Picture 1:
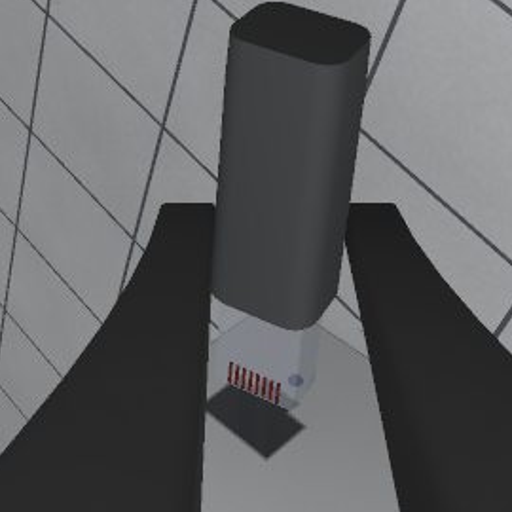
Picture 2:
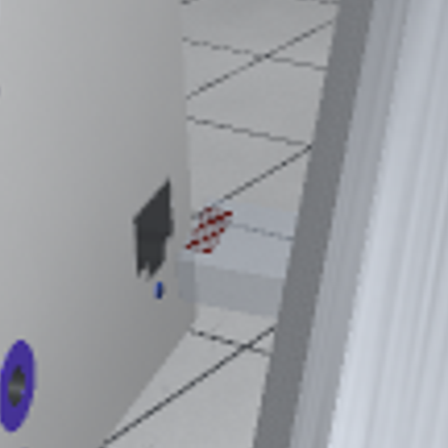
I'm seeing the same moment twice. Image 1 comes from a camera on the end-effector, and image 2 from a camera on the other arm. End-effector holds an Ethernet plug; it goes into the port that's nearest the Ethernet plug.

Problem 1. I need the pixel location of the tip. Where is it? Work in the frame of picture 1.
x=264, y=380
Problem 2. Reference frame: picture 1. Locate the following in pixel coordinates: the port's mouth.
x=252, y=416
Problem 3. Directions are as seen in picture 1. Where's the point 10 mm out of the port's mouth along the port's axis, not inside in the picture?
x=252, y=362
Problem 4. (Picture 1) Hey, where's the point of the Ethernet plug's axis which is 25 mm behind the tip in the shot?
x=280, y=227
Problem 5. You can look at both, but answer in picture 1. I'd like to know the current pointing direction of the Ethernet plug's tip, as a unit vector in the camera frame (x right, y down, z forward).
[-0.07, 0.88, 0.46]
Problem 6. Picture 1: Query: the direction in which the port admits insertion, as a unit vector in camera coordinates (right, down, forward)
[0.00, 0.86, 0.52]
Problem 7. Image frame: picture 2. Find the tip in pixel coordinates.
x=193, y=247
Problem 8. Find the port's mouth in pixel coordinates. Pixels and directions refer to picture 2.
x=153, y=225
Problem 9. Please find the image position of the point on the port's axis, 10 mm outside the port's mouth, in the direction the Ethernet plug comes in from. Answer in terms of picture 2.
x=232, y=233
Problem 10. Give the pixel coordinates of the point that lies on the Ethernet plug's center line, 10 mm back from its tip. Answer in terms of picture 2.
x=272, y=262
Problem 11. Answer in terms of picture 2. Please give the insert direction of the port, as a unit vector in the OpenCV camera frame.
[-0.95, -0.08, 0.29]
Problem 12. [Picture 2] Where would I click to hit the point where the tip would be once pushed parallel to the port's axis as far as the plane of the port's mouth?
x=155, y=244
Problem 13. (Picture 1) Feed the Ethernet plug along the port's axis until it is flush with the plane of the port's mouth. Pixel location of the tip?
x=263, y=405
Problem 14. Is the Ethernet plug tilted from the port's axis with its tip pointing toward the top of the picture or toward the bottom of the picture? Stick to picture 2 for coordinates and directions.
up
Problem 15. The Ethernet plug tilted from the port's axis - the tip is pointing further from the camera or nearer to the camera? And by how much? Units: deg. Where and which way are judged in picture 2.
2° nearer
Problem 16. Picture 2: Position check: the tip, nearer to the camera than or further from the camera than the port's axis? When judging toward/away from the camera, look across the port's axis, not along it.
further
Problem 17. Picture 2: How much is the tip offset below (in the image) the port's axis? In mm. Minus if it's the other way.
2.1
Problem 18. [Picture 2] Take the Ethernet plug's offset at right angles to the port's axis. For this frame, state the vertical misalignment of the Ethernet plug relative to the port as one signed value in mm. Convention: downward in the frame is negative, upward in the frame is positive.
-2.1 mm
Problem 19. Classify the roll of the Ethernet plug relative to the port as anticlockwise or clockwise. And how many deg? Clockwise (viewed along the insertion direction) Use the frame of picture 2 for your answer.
16° anticlockwise
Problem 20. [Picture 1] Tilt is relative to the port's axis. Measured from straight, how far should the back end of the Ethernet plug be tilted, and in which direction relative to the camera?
3°, toward the camera
